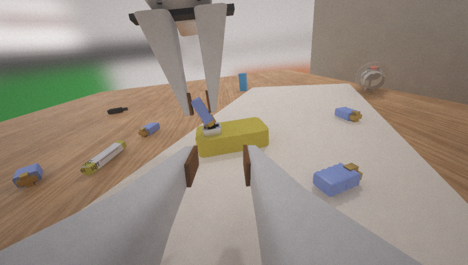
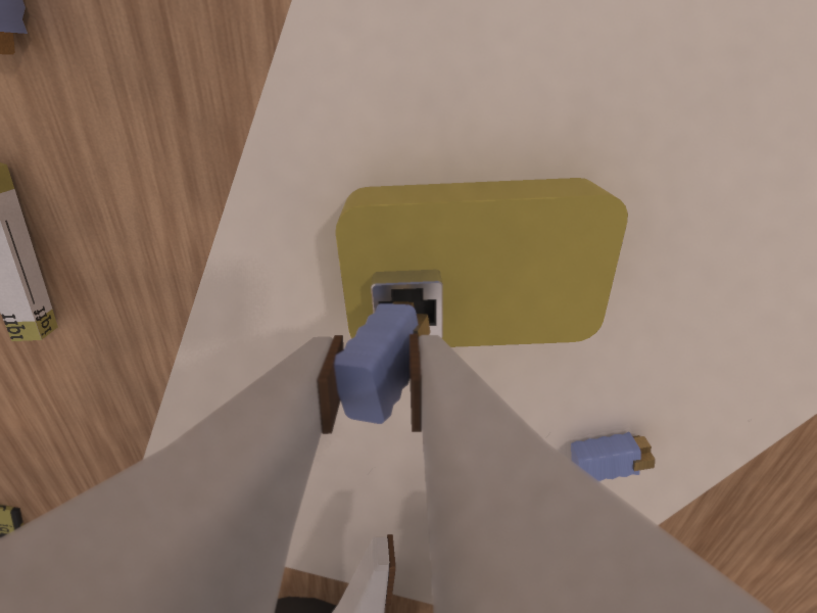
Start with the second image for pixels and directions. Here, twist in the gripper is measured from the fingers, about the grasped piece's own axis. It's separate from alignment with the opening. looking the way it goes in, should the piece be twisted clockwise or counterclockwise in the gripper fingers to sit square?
clockwise
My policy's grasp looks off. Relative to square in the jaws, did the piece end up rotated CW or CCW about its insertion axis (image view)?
CCW
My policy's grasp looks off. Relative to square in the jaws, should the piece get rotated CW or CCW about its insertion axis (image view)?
CW
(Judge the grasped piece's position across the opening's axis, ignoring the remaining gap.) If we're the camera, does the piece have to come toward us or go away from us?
toward us
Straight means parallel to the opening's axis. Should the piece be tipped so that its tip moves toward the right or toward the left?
Its tip should move toward the left.
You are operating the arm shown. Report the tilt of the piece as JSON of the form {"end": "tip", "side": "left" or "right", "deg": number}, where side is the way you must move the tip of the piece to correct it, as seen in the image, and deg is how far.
{"end": "tip", "side": "left", "deg": 22}
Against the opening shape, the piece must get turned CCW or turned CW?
CW
